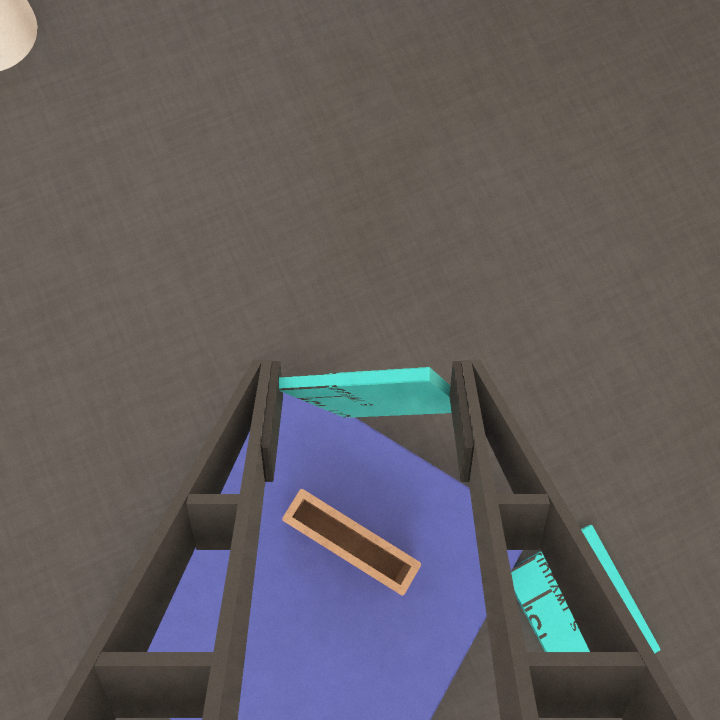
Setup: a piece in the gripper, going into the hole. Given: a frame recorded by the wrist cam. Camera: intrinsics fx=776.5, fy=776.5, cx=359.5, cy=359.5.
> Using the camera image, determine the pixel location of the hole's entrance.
(351, 541)
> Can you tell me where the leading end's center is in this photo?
(405, 409)
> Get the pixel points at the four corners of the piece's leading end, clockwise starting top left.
(344, 407), (468, 401), (468, 412), (344, 417)
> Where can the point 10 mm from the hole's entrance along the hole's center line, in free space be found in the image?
(354, 542)
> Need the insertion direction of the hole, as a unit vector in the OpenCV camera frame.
[-0.06, 0.21, 0.98]
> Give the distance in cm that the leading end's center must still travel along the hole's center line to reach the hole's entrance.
Hard to tell from nearly end-on: roughly 0.70 to 2.40 cm. A side view would help.
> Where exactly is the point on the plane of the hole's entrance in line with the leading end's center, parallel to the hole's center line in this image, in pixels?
(394, 423)
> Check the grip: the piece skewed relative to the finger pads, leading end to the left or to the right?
right
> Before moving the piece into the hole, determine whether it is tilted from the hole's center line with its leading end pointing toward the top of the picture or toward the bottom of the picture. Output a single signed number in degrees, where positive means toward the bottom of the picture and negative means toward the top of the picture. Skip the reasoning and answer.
0
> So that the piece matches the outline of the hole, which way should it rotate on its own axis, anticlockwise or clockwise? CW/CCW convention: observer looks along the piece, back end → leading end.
clockwise
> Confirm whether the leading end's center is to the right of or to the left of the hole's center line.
right
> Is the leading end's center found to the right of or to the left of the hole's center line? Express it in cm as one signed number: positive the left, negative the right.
-0.90
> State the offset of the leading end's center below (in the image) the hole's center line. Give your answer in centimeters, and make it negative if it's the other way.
-2.46
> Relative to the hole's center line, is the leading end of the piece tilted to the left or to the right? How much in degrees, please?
right, 21 degrees
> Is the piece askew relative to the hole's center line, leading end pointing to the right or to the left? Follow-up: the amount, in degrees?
right, 21 degrees
